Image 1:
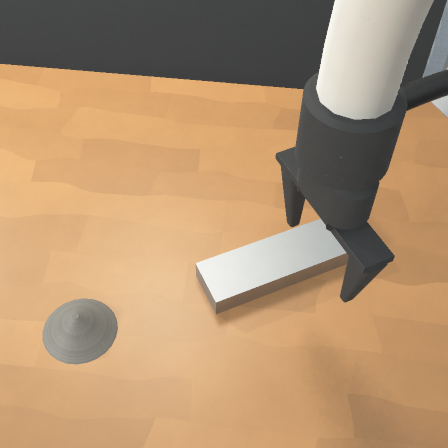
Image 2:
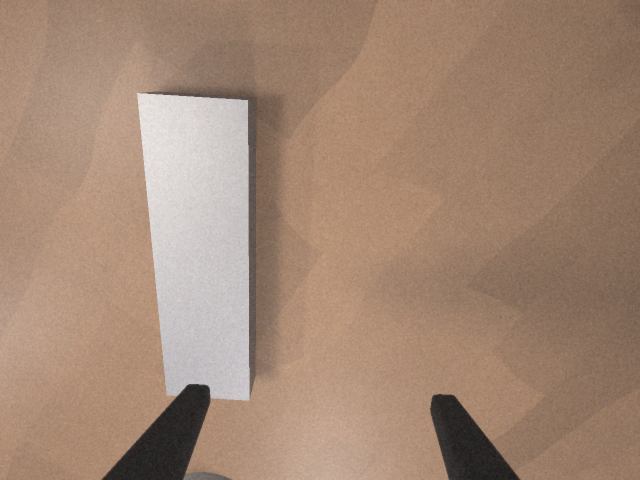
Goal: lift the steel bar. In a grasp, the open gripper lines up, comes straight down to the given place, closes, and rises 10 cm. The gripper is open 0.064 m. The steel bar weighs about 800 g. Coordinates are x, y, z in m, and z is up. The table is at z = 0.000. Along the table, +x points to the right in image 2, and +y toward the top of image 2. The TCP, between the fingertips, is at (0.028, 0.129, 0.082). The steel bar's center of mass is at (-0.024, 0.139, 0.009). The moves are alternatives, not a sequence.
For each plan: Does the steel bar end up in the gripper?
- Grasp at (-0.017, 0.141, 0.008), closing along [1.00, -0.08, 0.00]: Yes.
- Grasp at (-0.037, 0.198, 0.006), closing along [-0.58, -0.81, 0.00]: No.
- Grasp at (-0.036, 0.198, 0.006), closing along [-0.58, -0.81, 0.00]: No.
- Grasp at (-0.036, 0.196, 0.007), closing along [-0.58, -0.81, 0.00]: No.
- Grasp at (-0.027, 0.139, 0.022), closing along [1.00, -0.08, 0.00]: No.
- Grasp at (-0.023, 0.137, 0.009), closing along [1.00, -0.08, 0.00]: Yes.
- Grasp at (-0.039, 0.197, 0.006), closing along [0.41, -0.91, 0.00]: No.
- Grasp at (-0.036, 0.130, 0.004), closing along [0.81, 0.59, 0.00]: No.
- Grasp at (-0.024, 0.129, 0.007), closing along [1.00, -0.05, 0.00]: Yes.
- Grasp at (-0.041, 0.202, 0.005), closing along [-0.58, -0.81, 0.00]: No.
